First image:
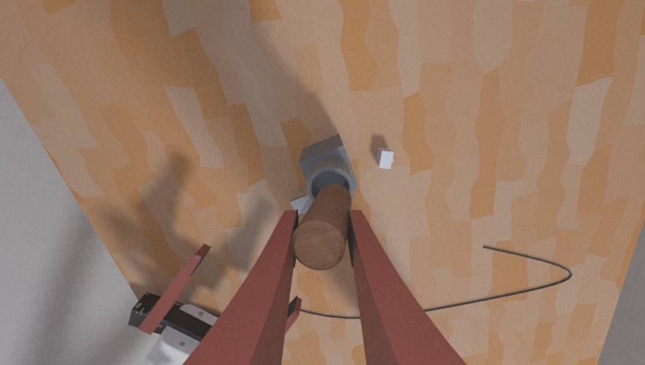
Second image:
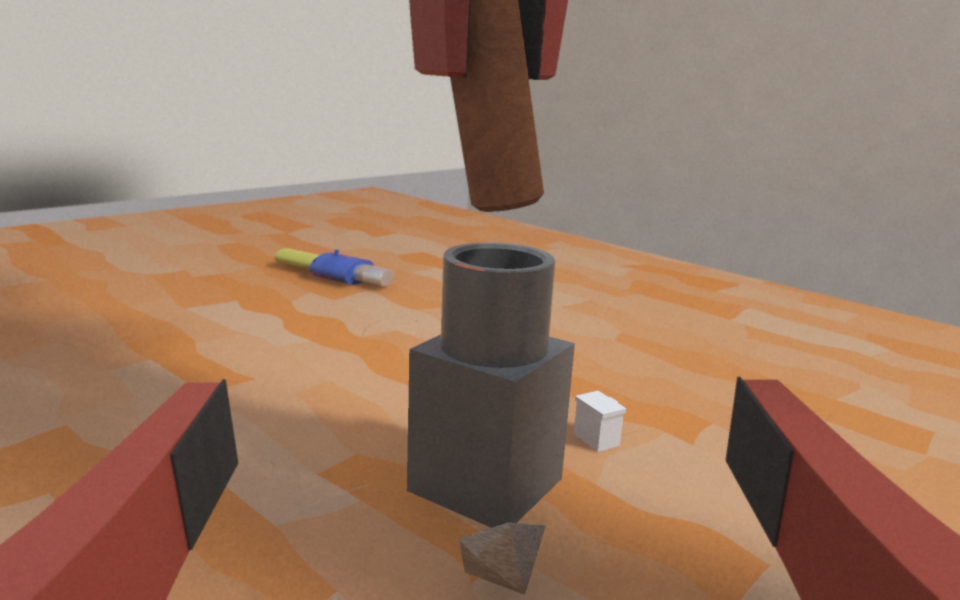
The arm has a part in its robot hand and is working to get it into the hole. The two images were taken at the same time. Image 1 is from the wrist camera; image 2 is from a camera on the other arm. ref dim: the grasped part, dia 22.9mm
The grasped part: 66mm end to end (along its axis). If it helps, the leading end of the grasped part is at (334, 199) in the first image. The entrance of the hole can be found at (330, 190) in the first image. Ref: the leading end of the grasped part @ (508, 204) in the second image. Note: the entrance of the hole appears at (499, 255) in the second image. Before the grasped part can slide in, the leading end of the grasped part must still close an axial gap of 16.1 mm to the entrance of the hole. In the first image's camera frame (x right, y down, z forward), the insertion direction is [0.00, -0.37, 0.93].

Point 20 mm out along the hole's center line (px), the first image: (331, 202)
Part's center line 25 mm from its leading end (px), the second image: (495, 122)
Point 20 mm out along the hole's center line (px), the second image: (503, 192)
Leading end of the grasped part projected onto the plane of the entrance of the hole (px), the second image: (505, 254)
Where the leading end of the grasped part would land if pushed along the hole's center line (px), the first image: (333, 189)
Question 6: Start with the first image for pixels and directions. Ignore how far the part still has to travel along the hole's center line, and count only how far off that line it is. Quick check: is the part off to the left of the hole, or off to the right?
It's off to the right.
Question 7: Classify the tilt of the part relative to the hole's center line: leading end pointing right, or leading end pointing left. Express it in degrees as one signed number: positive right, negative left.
+8
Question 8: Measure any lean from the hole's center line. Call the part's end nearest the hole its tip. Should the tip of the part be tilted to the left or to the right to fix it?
The tip should be tilted to the left.
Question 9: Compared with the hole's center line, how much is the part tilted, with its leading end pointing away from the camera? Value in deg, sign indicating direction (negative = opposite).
+9
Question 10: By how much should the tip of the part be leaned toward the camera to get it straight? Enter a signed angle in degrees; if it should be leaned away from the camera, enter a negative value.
9°
